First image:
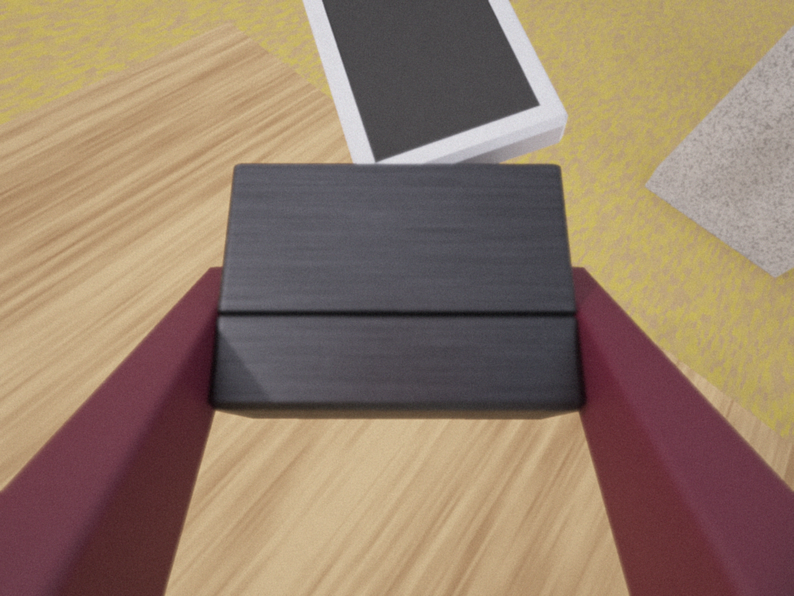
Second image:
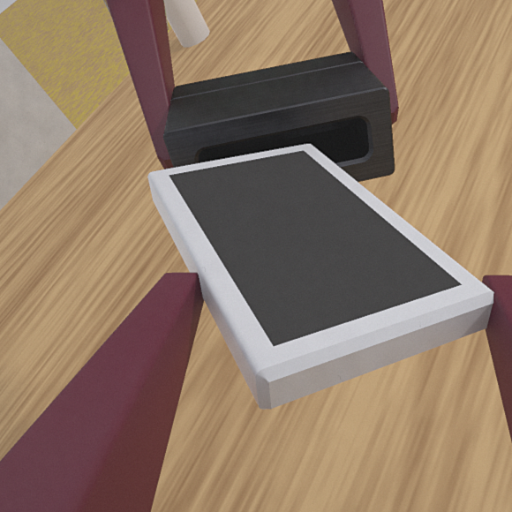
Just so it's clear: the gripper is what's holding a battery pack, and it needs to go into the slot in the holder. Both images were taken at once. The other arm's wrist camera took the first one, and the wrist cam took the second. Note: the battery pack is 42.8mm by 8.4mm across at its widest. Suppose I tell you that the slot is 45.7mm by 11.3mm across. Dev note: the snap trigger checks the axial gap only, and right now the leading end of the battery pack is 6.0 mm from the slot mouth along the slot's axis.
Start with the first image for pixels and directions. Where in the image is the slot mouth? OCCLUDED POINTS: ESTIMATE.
(397, 196)
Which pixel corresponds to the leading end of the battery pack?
(466, 167)
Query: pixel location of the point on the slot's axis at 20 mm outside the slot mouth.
(397, 112)
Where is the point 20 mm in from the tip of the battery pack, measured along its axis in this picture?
(435, 92)
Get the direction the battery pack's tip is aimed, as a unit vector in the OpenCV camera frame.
[0.28, 0.90, -0.34]
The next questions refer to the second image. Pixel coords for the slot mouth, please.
(286, 155)
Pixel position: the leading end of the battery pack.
(234, 170)
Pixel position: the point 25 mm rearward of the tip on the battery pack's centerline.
(270, 213)
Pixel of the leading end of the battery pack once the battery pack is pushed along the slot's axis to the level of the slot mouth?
(233, 161)
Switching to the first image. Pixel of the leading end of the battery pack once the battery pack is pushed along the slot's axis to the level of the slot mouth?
(467, 193)
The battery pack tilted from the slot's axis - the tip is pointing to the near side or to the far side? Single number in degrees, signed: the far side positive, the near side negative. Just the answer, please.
-2
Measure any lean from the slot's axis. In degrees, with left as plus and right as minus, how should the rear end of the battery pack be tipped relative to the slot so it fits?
-17°
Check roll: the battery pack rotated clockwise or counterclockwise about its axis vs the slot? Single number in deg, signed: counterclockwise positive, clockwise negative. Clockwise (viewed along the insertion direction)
-8
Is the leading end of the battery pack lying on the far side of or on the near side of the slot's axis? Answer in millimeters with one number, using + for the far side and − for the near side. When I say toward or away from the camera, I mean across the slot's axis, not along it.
0
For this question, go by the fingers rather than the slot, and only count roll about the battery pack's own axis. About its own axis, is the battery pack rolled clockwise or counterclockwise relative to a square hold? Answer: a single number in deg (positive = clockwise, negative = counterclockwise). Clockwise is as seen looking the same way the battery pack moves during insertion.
1
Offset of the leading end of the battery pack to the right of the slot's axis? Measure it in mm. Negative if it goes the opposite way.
14
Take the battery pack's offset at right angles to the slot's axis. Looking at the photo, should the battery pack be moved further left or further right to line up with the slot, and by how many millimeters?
Further left, 14 mm
